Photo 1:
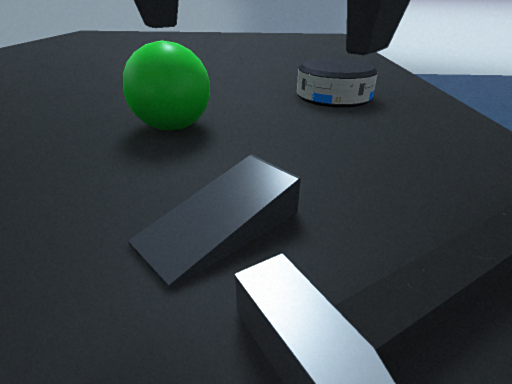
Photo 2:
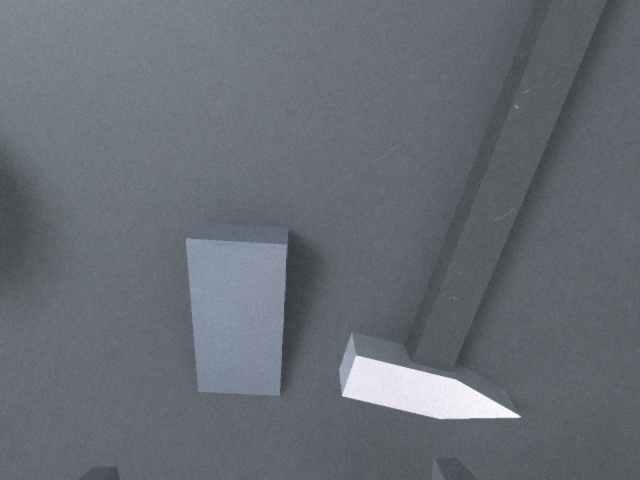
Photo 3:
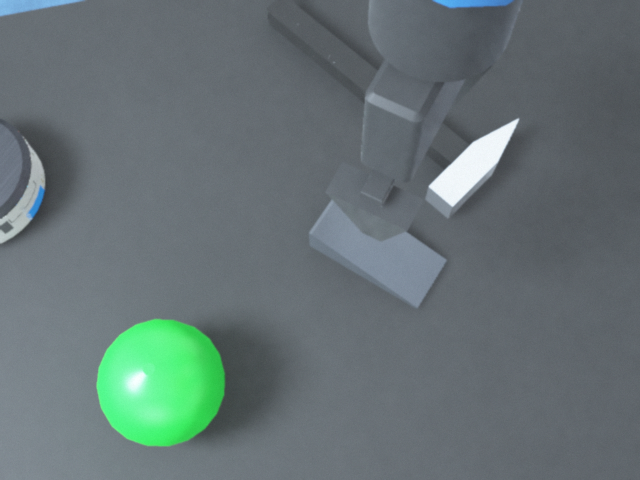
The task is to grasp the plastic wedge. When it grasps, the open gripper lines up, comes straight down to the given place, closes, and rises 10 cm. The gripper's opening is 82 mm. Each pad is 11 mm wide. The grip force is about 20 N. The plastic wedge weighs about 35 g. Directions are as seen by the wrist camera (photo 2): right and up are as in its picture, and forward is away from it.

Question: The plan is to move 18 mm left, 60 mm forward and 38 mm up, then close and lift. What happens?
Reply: The fingers miss it, and close on air.

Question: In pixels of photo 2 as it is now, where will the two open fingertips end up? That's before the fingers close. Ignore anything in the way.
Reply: (137, 305) and (350, 301)

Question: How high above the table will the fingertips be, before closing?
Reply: 23 mm

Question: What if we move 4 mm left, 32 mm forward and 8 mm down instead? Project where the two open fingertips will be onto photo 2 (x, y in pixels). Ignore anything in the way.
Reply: (149, 455) and (398, 449)

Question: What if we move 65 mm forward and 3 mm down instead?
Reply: (187, 406) and (393, 401)

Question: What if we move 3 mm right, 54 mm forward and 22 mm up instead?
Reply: (186, 350) and (406, 345)

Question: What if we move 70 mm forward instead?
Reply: (191, 394) and (392, 390)

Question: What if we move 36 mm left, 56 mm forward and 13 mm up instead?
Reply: (87, 371) and (304, 367)

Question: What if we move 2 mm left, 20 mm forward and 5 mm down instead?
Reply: (140, 464) and (410, 457)

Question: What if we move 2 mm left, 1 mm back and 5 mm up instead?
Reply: (109, 460) and (423, 452)
